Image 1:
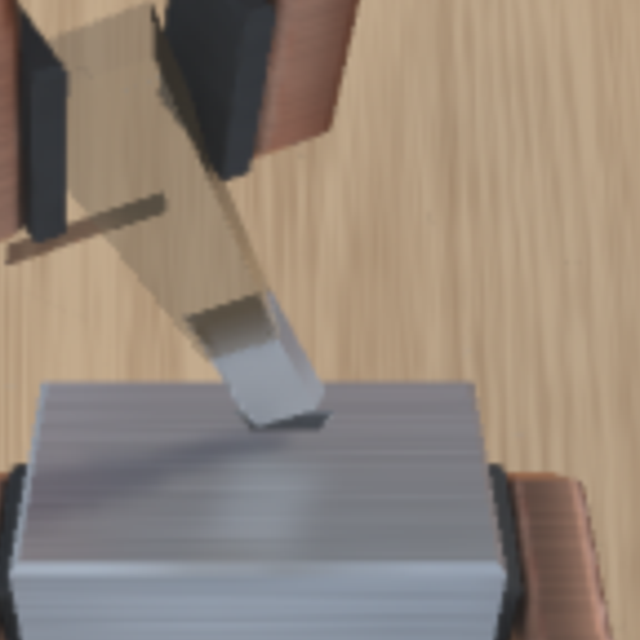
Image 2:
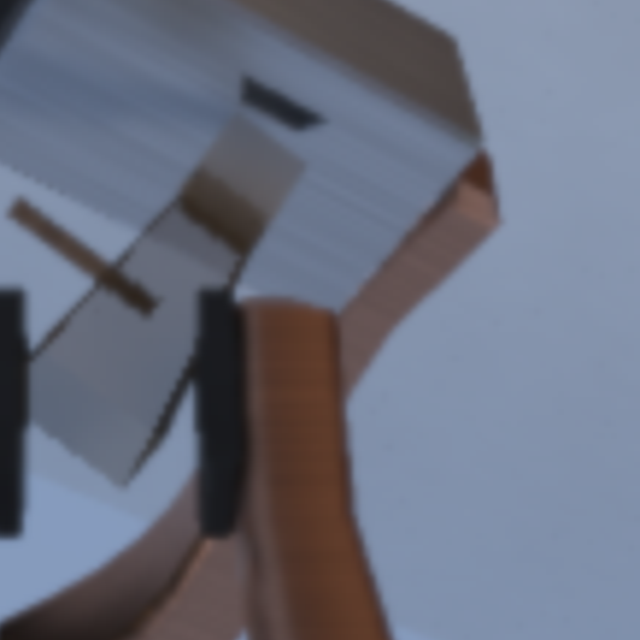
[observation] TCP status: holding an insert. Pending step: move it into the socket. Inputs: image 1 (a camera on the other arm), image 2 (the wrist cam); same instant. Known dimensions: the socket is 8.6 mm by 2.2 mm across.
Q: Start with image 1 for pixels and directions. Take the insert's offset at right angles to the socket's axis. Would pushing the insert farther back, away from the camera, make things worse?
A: No

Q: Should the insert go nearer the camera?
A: No

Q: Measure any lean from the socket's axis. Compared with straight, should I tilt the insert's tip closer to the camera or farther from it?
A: Closer to the camera.

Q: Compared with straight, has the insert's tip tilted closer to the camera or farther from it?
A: Farther from the camera.
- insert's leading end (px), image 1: [286, 411]
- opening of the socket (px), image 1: [285, 420]
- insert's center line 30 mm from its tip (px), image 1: [141, 163]
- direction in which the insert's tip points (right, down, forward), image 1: [0.35, 0.55, 0.76]
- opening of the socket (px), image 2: [278, 108]
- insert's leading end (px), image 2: [267, 143]
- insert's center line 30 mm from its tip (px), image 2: [134, 339]
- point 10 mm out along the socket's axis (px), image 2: [287, 175]
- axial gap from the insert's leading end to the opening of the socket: 2.8 mm
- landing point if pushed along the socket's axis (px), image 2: [265, 124]
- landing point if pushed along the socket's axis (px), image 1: [285, 435]
